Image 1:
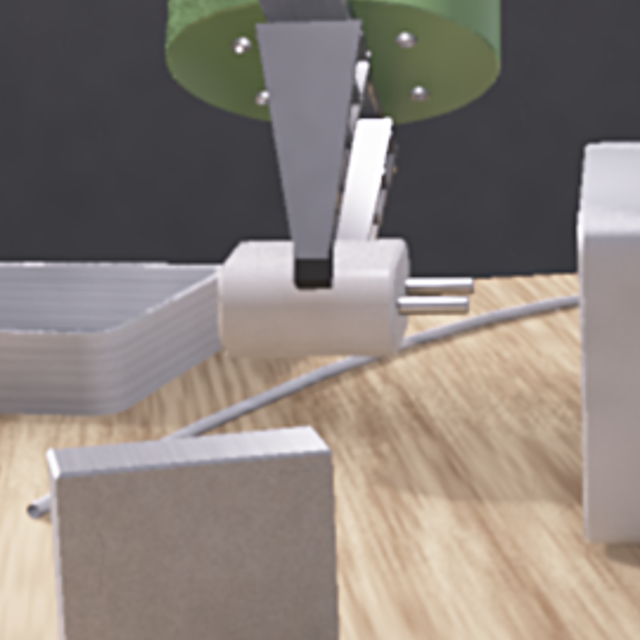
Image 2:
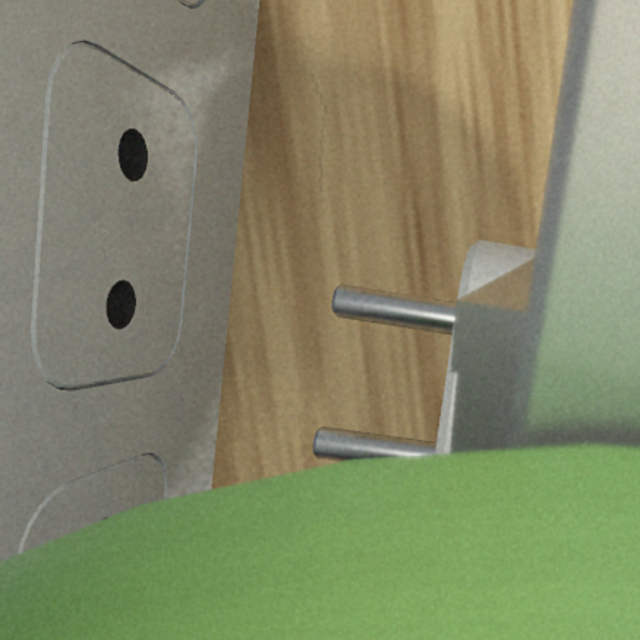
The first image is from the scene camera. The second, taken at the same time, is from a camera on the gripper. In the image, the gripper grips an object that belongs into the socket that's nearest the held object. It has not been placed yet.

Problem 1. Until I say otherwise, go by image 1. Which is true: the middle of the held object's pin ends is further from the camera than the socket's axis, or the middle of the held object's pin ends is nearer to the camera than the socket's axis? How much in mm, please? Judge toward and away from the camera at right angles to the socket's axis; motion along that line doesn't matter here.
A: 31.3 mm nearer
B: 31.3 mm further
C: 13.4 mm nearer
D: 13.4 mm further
D

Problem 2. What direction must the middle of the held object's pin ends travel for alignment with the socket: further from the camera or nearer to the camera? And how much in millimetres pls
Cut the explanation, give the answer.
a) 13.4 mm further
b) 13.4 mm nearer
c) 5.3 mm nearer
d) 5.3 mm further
b

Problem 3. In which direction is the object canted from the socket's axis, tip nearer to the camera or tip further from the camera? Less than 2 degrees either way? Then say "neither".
neither

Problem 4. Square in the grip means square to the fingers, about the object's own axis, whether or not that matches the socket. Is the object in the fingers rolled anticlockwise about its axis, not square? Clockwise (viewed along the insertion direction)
No

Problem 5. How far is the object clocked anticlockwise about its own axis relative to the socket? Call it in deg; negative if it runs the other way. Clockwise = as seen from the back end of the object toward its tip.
-3

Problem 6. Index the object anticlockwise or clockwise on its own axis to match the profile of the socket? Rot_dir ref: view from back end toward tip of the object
Anticlockwise
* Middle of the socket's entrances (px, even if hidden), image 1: [585, 312]
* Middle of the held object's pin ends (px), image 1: [471, 295]
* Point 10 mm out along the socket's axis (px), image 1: [541, 312]
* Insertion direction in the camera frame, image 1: [0.99, -0.02, -0.13]
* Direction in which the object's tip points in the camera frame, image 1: [0.99, -0.02, -0.13]
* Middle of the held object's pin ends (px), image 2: [326, 371]
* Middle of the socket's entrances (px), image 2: [127, 230]
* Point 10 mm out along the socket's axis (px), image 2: [208, 244]
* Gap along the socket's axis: 26.9 mm
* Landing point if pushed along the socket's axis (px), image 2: [111, 339]
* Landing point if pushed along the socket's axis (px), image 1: [585, 293]
